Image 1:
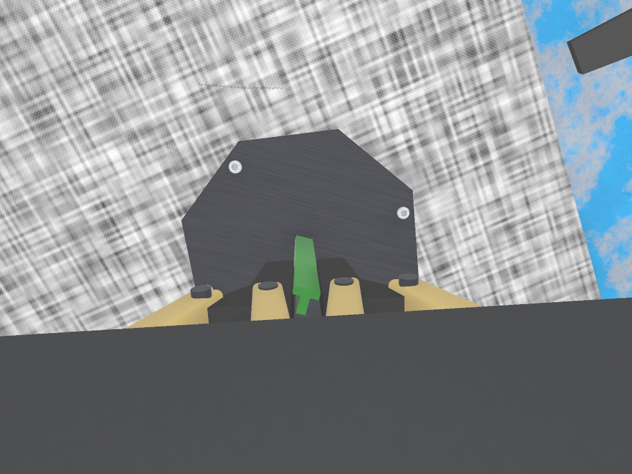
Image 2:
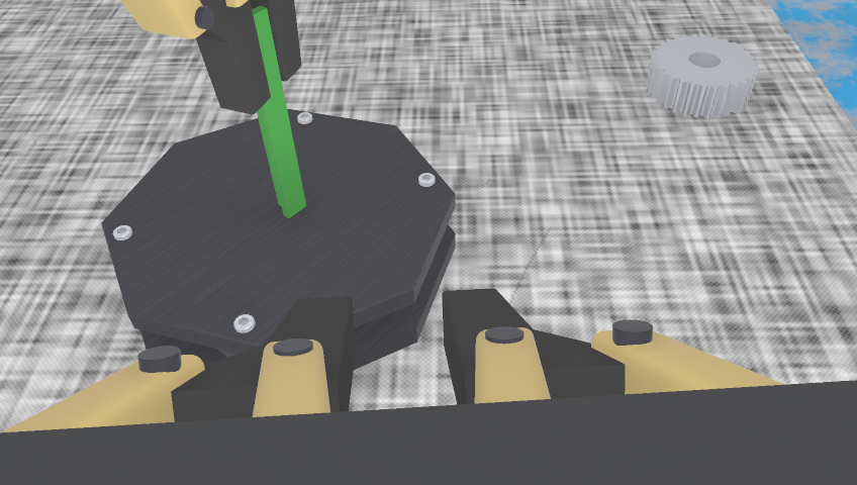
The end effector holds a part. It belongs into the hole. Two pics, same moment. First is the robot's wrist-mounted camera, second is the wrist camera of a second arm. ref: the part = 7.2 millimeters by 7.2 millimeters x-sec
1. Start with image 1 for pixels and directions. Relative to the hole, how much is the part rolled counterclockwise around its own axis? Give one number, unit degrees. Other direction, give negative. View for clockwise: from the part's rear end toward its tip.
0.0

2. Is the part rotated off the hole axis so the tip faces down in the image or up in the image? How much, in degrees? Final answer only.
0.0°

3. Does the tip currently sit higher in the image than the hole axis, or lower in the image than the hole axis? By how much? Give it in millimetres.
0 mm
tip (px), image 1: [302, 244]
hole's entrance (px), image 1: [302, 244]
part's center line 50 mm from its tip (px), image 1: [303, 283]
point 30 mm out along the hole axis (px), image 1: [303, 264]
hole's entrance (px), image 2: [289, 208]
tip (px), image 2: [289, 207]
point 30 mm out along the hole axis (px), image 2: [271, 126]
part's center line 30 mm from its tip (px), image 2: [271, 125]
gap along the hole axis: 0 mm
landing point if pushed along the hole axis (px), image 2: [289, 207]
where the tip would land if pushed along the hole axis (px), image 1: [302, 244]
